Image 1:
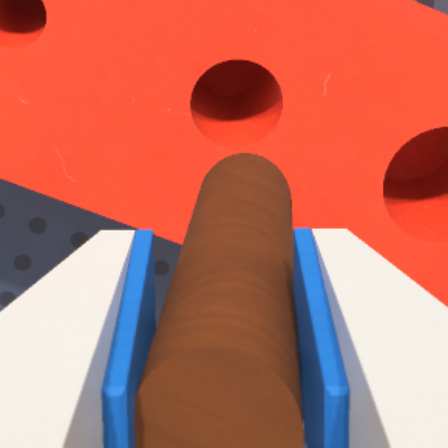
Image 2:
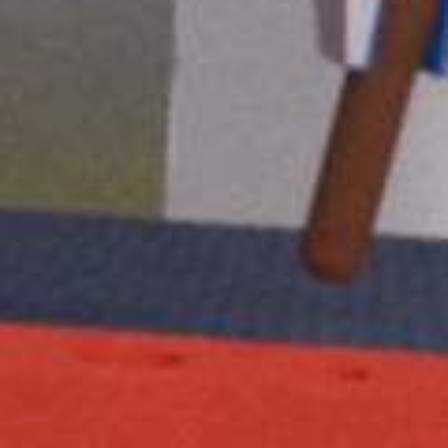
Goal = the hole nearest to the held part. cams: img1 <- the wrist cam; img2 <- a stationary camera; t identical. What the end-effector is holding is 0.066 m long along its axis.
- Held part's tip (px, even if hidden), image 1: [246, 187]
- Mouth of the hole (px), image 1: [236, 103]
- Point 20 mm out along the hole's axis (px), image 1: [247, 152]
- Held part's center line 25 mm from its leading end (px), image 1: [239, 244]
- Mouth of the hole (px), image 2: [332, 372]
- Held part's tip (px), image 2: [324, 281]
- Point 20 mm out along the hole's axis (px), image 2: [339, 271]
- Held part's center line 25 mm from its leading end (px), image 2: [357, 160]
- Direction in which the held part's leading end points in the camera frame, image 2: [-0.23, 0.92, 0.33]
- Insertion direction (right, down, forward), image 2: [-0.05, 0.98, 0.21]
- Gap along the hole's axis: 17.0 mm
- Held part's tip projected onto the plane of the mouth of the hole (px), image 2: [318, 365]
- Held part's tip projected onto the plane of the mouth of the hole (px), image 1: [237, 142]

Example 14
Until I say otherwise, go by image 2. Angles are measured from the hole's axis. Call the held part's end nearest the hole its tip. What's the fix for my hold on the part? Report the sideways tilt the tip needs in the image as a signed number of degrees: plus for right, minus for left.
11°

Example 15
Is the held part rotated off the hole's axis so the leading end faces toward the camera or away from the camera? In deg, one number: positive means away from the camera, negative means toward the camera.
7

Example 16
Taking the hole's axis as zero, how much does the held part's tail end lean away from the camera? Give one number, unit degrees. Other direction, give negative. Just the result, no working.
-7

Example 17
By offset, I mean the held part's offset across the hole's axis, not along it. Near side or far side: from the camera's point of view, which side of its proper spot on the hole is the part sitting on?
Far side

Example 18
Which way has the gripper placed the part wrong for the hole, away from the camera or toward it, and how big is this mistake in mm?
Away from the camera, 6.4 mm.
